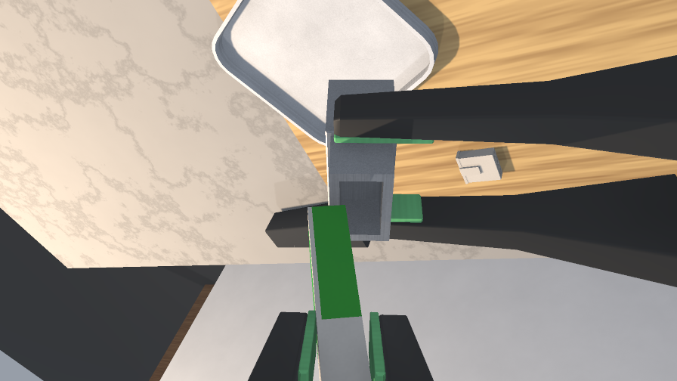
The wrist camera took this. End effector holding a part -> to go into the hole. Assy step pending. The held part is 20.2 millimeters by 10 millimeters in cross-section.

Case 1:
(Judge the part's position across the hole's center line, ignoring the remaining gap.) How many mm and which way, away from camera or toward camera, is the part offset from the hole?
3.3 mm away from the camera.
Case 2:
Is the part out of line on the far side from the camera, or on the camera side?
On the far side from the camera, 3.3 mm.
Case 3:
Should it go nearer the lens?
Yes
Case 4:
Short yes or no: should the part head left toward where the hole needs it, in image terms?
No
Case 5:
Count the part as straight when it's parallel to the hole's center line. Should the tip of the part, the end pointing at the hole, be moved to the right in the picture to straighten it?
Yes
